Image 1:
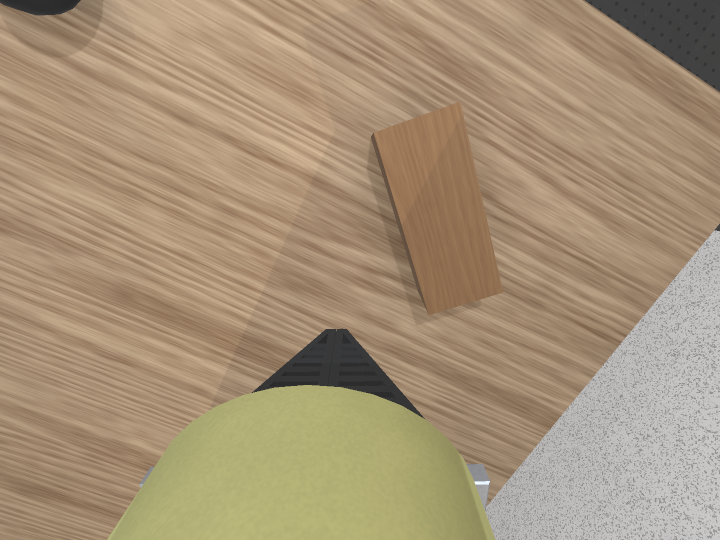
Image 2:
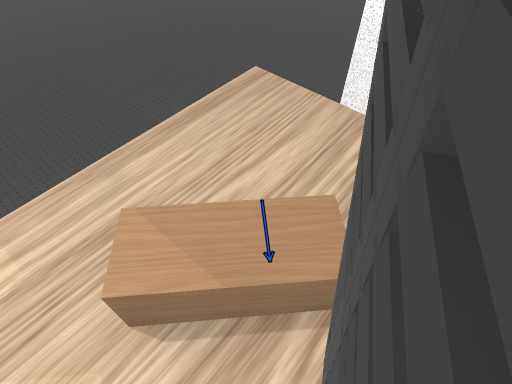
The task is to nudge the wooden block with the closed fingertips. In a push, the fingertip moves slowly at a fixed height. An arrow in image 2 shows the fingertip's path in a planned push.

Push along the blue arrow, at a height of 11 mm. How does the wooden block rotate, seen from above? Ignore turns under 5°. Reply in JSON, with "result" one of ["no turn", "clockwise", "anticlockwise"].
{"result": "clockwise"}
